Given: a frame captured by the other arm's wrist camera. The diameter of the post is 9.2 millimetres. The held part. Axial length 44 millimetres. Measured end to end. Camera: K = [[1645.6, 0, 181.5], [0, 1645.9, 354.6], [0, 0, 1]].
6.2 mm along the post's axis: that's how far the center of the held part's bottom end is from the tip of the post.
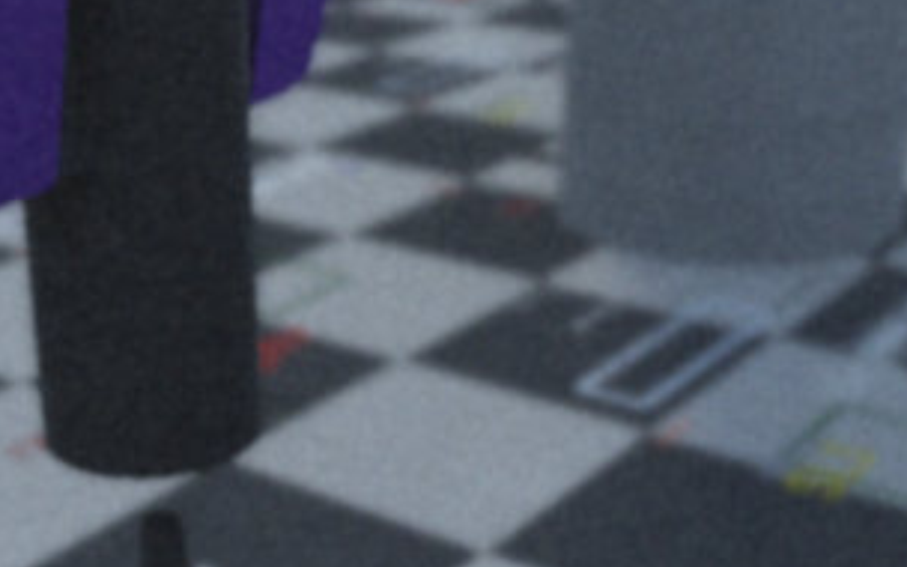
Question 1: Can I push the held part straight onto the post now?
Not yet. Tilt the held part's tail end 3° nearer to the camera, pivoting on its lower end. Then guide it straight on.
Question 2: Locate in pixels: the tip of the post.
(161, 520)
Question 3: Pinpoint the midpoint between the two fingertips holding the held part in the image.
(132, 142)
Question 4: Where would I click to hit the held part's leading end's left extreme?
(44, 442)
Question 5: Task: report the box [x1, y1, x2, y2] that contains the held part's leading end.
[44, 393, 262, 481]
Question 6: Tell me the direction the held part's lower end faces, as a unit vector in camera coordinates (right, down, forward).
[0.06, 0.93, 0.35]
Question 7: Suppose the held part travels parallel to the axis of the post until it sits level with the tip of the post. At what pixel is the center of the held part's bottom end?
(158, 518)
